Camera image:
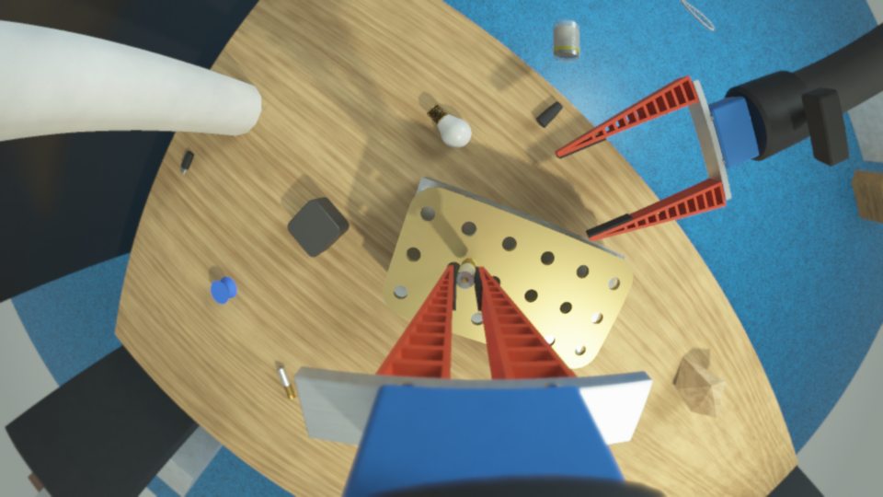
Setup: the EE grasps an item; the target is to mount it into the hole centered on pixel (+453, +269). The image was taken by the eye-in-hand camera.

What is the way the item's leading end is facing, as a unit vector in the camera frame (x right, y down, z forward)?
[0.13, -0.14, 0.98]
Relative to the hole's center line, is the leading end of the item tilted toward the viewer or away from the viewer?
Away
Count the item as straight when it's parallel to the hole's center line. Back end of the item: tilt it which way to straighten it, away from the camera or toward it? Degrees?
Away from the camera, 5°
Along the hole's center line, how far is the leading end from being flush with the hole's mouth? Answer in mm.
Unclear at this size: probably 0 to 20 mm. A closer look would settle it.
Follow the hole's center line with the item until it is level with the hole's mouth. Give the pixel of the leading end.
(468, 261)
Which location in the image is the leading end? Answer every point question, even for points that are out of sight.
(468, 265)
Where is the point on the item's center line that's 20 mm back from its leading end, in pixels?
(467, 271)
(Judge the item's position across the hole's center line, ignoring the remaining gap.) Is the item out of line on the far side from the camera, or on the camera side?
On the camera side, 4.7 mm.
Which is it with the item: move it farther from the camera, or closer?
Move it farther from the camera, 4.7 mm.
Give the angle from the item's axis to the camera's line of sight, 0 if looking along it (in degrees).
11
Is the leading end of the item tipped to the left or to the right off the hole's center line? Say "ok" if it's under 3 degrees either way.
Right
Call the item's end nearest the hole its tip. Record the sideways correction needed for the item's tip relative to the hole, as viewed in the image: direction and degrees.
Left, 5°
